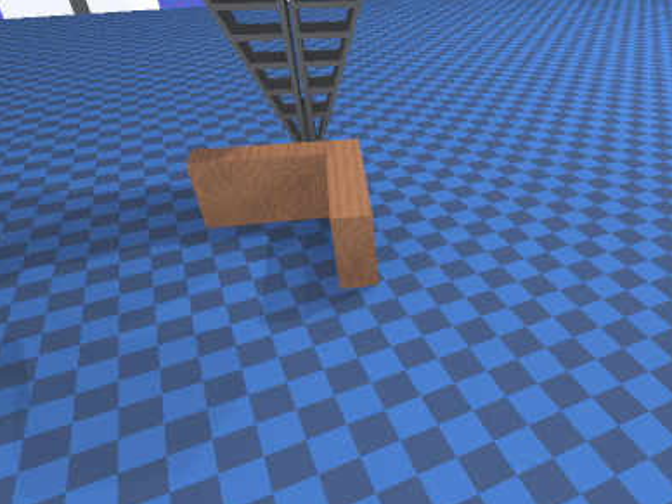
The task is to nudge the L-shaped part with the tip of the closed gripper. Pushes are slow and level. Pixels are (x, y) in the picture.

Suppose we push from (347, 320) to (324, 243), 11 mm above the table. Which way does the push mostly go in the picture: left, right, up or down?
up

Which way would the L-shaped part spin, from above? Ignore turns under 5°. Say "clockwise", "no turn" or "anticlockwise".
no turn
